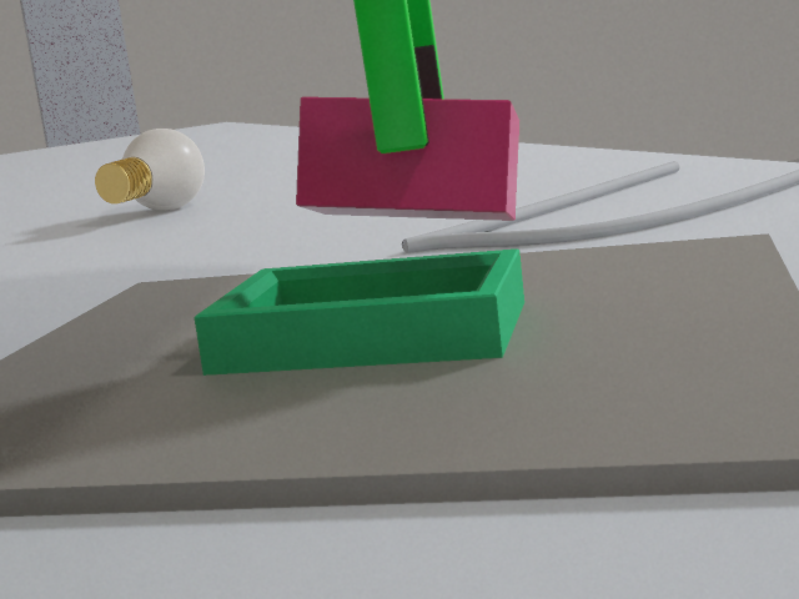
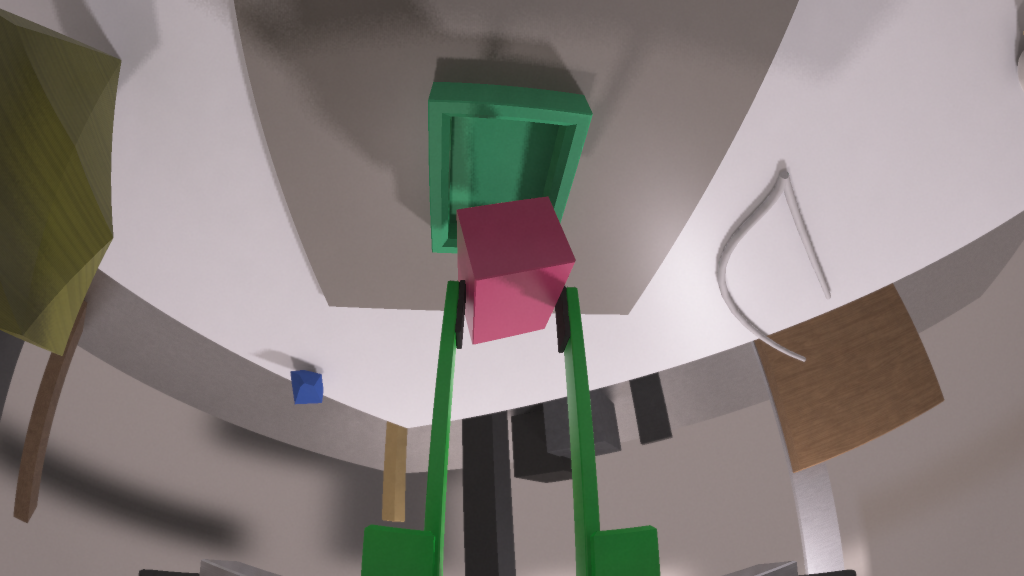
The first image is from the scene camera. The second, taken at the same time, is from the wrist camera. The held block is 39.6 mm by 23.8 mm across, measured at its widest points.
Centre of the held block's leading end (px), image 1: (409, 213)
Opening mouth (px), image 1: (365, 280)
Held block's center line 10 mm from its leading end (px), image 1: (411, 162)
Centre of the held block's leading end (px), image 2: (497, 247)
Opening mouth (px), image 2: (500, 191)
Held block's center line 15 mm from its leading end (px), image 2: (511, 291)
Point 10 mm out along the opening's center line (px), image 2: (501, 214)
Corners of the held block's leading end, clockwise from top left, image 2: (456, 208), (547, 195), (526, 274), (458, 287)
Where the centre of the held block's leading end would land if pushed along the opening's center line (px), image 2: (496, 217)
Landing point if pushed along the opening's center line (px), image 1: (416, 276)
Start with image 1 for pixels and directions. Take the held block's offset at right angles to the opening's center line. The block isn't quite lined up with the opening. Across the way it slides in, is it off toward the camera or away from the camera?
toward
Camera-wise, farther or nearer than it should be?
Nearer
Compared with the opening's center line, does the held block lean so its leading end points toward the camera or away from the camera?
Toward
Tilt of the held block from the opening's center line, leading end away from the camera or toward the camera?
Toward
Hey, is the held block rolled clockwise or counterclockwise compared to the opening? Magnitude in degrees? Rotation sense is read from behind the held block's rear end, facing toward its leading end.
2° counterclockwise
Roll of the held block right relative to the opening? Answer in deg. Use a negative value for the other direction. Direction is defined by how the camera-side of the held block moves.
2
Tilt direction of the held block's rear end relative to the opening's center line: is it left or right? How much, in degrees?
9° right
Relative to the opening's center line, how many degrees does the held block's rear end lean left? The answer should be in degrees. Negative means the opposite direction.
-9
